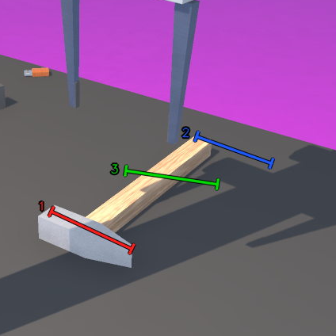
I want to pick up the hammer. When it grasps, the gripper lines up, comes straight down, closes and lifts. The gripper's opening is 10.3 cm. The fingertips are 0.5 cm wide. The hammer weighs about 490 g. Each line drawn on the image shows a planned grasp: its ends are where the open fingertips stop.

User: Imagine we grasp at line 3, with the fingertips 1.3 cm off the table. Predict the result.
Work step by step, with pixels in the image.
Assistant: Open fingertips: (125, 170) and (217, 184)
Way in: clear.
The fingers overlap it by 0.6 cm from their tips.
Width at the pads: 2.7 cm
Once gripped, the pads press on it about 20° from head-on.
Weight: about 490 g
Center of mass: (90, 227), 12.8 cm horizontally from the middle of where it's gripped
That's more twist than the pads can resist.
Answer: It swings in the fingers, since they grip too far from its center of mass.
